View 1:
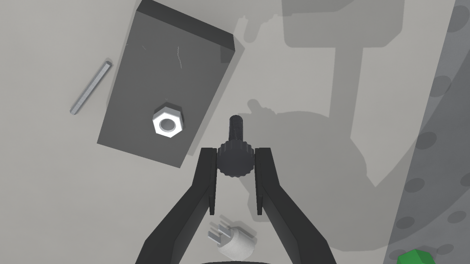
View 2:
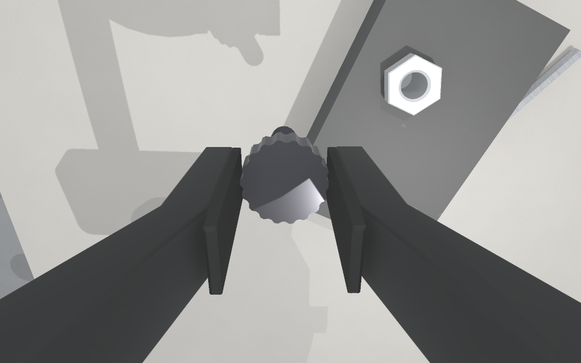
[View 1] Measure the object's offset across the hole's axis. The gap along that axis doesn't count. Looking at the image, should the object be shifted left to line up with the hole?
Yes

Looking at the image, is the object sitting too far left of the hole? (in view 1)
No

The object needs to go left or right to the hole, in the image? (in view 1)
Left

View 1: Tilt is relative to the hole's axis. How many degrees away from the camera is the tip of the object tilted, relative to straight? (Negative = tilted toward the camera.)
-2°

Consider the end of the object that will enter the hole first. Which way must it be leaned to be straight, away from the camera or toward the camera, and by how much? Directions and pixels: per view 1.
Away from the camera, 2°

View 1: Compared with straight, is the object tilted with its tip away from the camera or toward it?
It's tilted with its tip toward the camera.

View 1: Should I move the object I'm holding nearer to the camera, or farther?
I should move it farther.

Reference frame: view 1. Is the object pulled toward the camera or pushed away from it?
pulled

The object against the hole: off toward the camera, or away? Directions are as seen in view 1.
toward the camera

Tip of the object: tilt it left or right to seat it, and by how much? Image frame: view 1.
Left by 3°

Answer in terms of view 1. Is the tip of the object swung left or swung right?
It's swung right.
